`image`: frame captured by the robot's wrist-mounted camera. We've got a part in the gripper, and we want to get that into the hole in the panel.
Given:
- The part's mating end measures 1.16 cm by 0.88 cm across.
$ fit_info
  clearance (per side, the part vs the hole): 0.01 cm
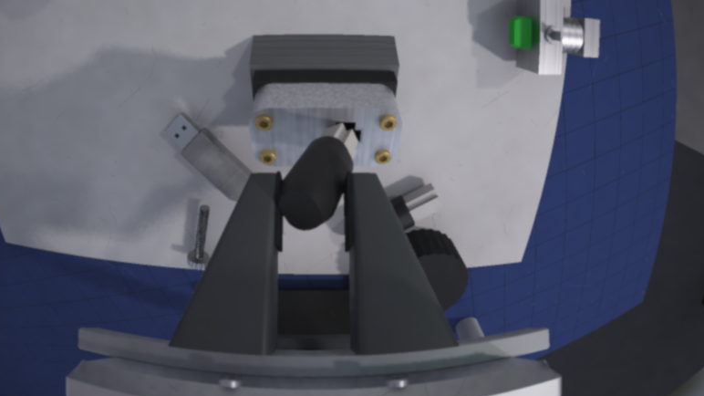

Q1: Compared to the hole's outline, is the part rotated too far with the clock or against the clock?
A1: against

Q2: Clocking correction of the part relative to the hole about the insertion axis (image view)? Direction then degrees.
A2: CW 29.6 deg

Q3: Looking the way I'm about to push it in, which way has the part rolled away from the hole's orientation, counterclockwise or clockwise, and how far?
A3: Counterclockwise, 29.6°.

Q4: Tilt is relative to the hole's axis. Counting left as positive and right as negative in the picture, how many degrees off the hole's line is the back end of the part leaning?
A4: 14.7°

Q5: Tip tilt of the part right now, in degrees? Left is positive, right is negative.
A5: -14.7°

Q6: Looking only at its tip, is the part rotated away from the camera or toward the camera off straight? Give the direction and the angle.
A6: Away from the camera, 17.5°

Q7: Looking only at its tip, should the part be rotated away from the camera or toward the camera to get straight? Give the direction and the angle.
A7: Toward the camera, 17.5°

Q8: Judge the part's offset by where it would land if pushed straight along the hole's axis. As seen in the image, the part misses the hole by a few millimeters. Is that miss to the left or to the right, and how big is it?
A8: To the left, 1.4 mm

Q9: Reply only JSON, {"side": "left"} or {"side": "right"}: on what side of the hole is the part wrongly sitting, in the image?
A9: {"side": "left"}
